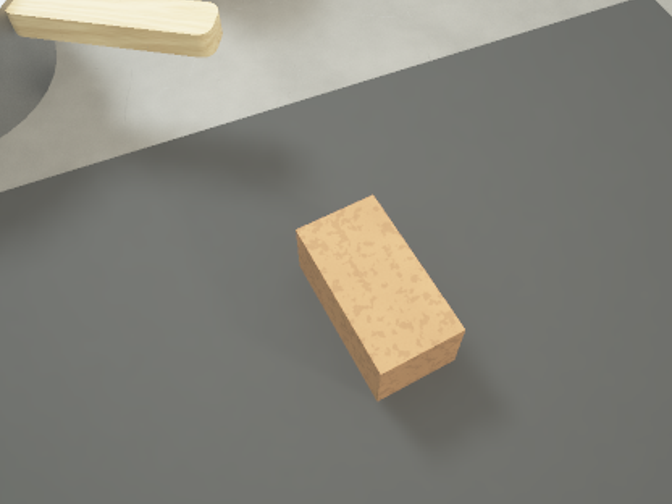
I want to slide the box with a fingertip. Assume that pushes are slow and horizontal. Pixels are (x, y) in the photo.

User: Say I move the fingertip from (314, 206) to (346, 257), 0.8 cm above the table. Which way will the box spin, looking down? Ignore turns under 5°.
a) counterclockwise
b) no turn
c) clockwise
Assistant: b
